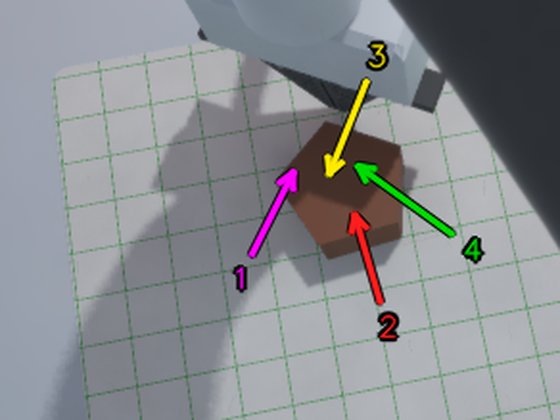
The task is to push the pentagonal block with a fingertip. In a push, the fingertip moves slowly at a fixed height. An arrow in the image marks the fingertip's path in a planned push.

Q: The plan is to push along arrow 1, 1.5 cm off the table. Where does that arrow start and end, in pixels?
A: From (251, 254) to (293, 172)

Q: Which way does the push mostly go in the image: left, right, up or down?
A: up

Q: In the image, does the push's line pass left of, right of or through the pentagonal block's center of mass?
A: Left of it

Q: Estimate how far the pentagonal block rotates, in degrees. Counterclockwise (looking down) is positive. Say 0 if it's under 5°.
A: -30
